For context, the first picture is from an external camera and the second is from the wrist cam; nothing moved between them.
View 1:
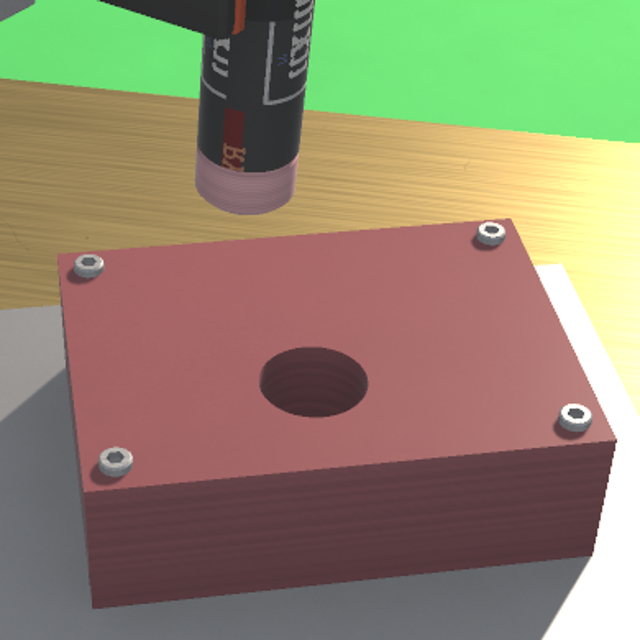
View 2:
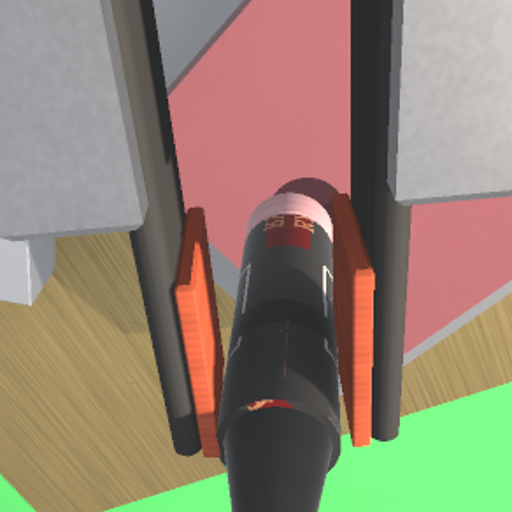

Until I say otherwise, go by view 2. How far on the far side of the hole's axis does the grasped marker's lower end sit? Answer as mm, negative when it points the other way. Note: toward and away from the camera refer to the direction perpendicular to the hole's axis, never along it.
-12.4
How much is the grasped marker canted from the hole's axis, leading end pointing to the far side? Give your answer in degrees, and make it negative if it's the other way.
-3.9
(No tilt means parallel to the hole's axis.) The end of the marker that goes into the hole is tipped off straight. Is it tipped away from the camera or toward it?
toward
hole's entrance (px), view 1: [313, 381]
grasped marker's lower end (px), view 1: [244, 188]
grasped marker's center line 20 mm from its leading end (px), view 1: [253, 79]
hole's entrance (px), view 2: [306, 216]
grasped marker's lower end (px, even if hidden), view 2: [289, 230]
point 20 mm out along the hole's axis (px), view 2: [305, 254]
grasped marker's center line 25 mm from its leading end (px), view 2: [285, 308]
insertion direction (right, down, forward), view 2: [0.08, -0.61, 0.79]
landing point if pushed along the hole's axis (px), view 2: [293, 163]
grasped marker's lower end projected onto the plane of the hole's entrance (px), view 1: [242, 363]
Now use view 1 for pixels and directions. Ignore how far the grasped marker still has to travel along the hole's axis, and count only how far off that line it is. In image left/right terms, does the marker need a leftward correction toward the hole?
No
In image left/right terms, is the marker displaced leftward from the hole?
Yes
